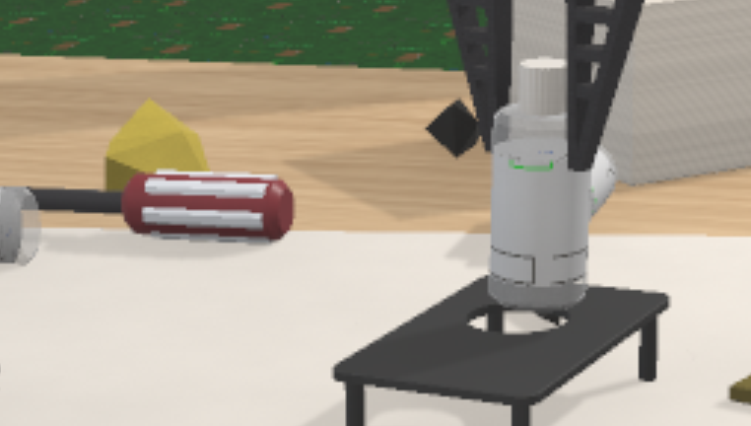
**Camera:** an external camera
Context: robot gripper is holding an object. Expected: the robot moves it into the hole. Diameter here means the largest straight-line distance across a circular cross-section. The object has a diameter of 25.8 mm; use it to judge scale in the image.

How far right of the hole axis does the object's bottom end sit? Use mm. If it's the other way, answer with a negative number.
+5.3

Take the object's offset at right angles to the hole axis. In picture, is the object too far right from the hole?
Yes

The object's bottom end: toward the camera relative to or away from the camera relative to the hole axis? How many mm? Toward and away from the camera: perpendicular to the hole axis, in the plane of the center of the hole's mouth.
Unclear from this view: somewhere between 10.0 mm toward and 2.0 mm away. A closer look or another angle would help.

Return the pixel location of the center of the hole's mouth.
(517, 317)

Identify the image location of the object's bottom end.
(537, 299)

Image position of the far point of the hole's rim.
(517, 302)

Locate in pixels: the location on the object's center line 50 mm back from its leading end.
(543, 112)

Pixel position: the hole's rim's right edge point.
(570, 316)

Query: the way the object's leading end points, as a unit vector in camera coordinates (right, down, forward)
[0.02, 0.89, 0.45]

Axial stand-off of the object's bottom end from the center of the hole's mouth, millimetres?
6.6 mm

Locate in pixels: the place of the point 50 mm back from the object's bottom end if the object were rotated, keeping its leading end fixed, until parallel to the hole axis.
(537, 111)

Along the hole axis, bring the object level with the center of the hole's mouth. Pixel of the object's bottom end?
(537, 322)
